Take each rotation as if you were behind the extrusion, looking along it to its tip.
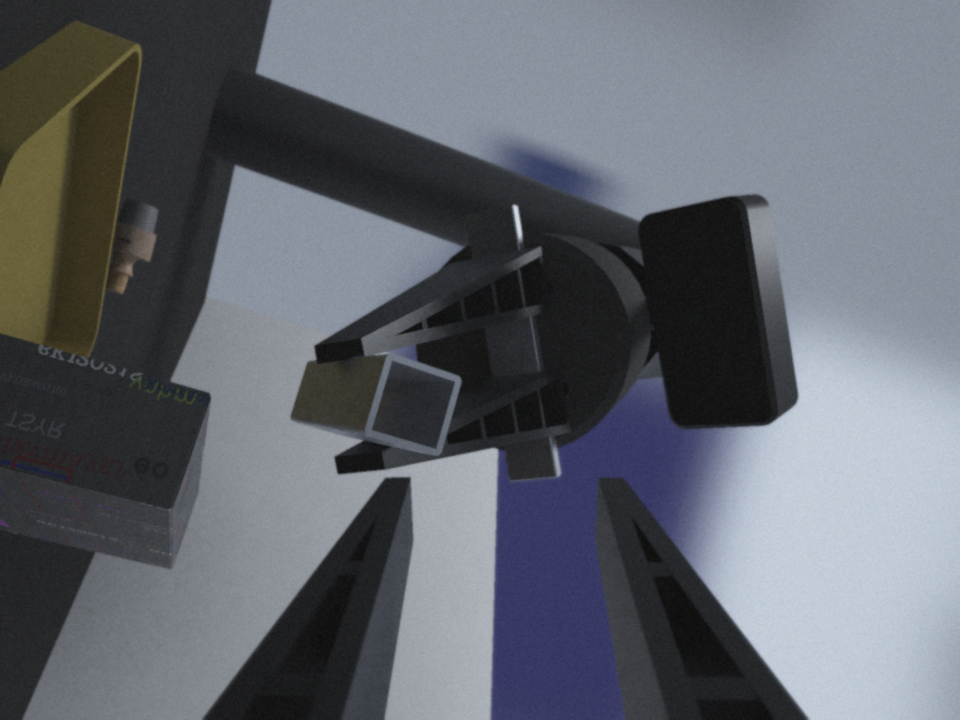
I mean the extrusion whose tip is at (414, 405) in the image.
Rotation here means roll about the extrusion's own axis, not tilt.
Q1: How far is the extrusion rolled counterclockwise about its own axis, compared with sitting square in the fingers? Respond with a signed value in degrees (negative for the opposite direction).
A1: 28
